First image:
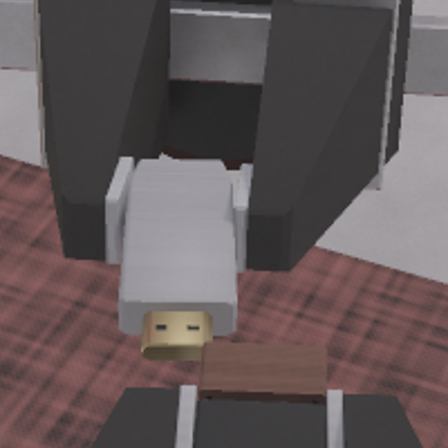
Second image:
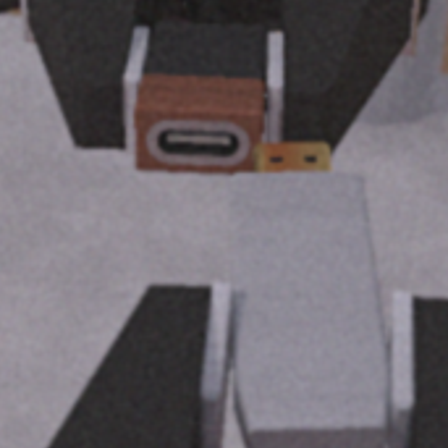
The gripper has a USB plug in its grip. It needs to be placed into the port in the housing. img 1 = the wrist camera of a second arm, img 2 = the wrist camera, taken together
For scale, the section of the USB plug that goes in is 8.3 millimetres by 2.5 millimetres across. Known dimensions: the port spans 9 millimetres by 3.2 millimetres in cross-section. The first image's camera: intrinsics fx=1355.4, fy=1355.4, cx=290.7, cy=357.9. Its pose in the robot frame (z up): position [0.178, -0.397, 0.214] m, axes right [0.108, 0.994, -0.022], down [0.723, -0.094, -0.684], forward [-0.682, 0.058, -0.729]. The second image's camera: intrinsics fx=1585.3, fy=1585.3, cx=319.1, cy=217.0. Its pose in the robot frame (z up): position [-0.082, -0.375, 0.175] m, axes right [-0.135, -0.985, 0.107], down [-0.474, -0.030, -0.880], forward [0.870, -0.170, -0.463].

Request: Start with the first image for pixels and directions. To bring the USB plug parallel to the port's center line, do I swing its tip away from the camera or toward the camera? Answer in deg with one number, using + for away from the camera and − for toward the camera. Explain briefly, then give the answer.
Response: Tip at [176, 353]
30 mm back along its center line: [180, 220]
If it were straight, that would be at [196, 194]
The difference has a component of 25.6 px away from the camera
At about 6.04 px/mm, that's 25.6 / 6.04 = 4.2 mm
Its rear end leans asin(4.2 / 30) = 8° that way, so its tip points toward the camera
Final answer: 8
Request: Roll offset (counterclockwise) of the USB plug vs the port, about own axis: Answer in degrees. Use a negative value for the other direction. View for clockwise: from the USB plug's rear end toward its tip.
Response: 1
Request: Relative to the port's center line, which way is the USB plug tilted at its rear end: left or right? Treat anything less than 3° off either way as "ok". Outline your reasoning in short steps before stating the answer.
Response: Tip at [176, 353]
30 mm back along its center line: [180, 220]
If it were straight, that would be at [196, 194]
The difference has a component of 14.7 px left
At about 7.64 px/mm, that's 14.7 / 7.64 = 1.9 mm
Its rear end leans asin(1.9 / 30) = 4° that way, so its tip points right
Final answer: left
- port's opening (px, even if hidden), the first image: [264, 366]
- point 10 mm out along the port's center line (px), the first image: [267, 308]
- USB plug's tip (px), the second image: [291, 150]
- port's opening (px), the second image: [198, 142]
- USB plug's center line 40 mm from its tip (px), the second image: [315, 420]
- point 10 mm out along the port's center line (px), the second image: [191, 188]
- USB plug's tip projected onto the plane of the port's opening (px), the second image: [291, 144]
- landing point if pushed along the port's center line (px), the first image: [175, 361]
